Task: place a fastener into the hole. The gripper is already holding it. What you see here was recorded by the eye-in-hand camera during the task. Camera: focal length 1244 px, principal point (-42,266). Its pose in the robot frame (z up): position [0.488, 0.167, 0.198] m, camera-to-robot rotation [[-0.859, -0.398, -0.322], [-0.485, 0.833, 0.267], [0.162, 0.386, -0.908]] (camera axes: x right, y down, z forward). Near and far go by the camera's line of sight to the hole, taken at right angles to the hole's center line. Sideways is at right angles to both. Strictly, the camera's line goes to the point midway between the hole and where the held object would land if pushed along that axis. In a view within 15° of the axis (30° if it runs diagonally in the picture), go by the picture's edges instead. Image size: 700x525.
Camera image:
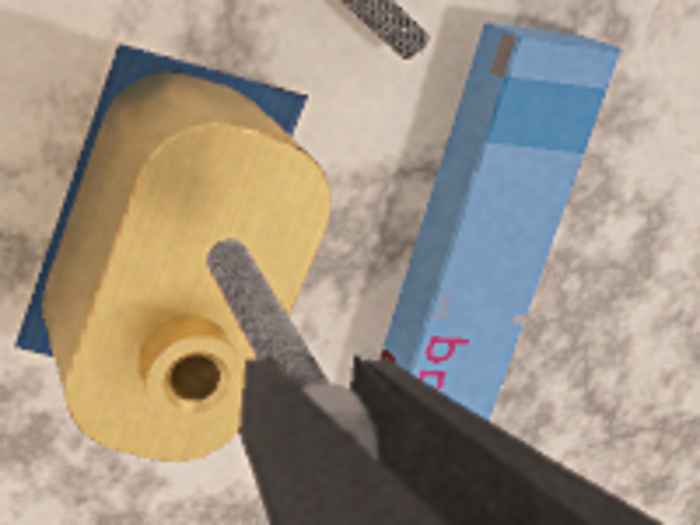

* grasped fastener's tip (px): (226,257)
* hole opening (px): (196,382)
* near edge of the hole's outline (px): (185,362)
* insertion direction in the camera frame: [-0.03, -0.35, 0.93]
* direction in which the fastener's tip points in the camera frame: [-0.07, -0.46, 0.89]
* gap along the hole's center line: 6 mm
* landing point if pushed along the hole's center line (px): (217,243)
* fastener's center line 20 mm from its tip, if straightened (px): (265,314)
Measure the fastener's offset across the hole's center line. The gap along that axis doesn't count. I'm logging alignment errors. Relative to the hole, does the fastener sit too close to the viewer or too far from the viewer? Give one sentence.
It sits too close to the viewer.
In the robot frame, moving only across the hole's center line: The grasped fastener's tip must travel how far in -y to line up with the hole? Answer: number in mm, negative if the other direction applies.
-20
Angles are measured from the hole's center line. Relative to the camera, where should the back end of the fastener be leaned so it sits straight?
Toward the camera
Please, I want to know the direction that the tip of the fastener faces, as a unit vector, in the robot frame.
[-0.05, -0.11, -0.99]
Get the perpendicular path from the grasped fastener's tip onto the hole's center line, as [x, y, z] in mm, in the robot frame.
[-9.3, 19.6, 0.6]
